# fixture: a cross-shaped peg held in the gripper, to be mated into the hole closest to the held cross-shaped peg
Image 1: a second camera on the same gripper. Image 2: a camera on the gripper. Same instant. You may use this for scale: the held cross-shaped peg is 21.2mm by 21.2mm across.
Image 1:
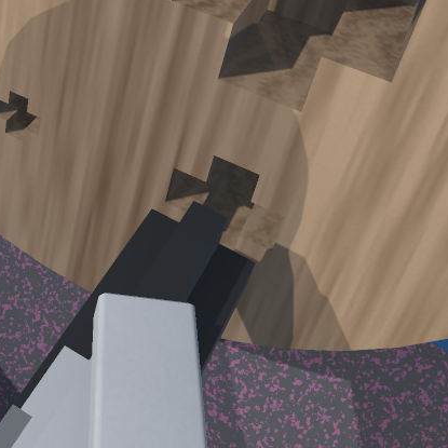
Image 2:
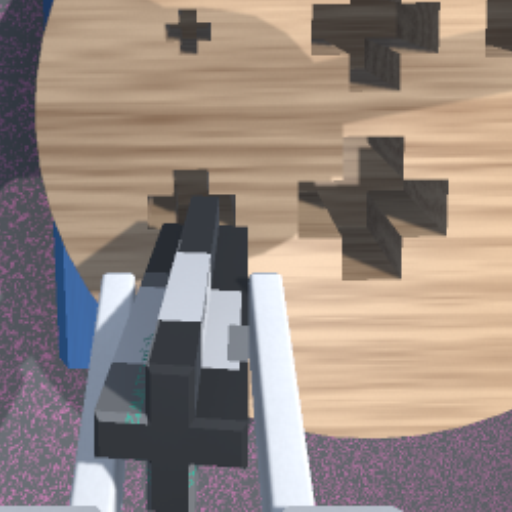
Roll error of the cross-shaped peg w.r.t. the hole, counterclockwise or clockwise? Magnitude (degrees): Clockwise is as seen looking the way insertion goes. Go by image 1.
1° clockwise
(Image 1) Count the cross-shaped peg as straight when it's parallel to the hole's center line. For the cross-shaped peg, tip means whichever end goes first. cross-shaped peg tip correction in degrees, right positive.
-2
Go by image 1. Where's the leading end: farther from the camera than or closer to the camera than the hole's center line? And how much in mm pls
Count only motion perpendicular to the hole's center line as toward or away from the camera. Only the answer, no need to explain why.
3.5 mm closer
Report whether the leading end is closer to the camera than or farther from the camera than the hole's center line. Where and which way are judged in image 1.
closer
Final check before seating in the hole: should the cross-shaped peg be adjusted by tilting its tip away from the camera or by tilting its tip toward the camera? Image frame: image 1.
It should be adjusted by tilting its tip 6° away from the camera.
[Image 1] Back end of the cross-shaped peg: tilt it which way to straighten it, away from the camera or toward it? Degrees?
Toward the camera, 6°
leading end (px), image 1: (200, 243)
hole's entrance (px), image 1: (222, 209)
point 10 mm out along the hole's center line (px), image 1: (206, 239)
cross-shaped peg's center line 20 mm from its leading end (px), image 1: (152, 324)
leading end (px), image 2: (205, 236)
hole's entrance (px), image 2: (191, 212)
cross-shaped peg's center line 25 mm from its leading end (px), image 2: (197, 285)
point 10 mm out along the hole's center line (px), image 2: (191, 228)
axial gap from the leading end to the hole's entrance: 15.2 mm
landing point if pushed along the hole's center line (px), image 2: (204, 211)
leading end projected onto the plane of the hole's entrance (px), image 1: (226, 196)
